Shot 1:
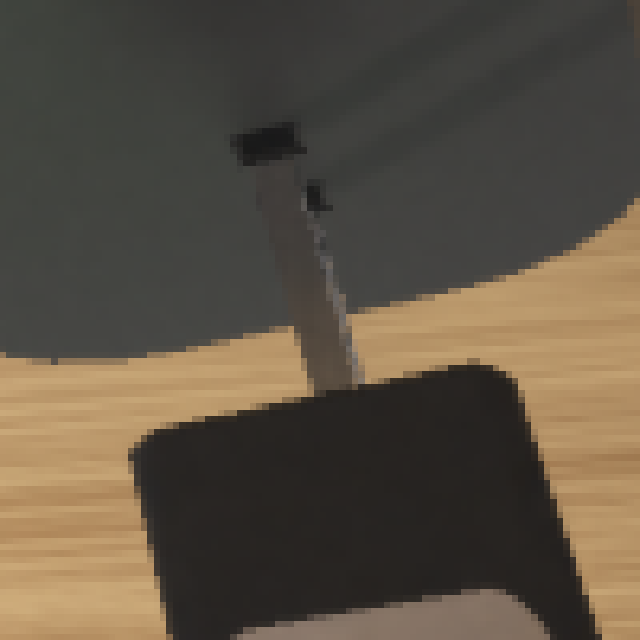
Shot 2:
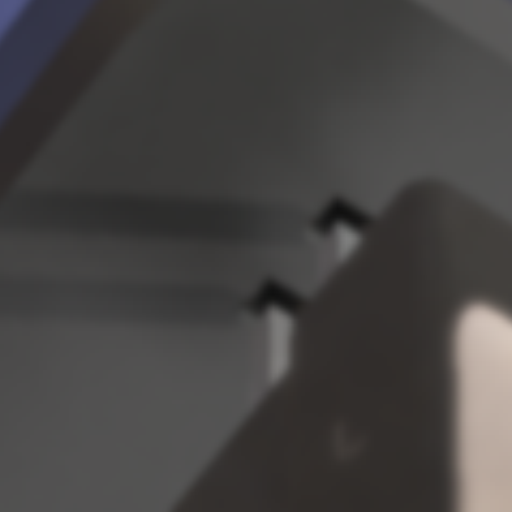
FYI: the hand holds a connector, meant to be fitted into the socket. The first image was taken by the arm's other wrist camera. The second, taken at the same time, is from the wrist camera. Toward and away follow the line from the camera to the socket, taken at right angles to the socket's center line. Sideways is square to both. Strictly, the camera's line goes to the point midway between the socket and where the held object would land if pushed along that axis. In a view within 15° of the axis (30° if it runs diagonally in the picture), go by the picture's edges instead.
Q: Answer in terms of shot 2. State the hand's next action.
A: It's lined up and straight, so slide it straight in.
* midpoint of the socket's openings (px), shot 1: (281,174)
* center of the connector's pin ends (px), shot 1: (287,204)
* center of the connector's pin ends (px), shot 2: (308,286)
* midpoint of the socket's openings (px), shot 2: (306,267)
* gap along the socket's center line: 1.4 mm
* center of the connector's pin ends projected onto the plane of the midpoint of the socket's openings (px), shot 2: (308,268)
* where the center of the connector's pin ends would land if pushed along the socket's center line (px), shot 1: (279,175)
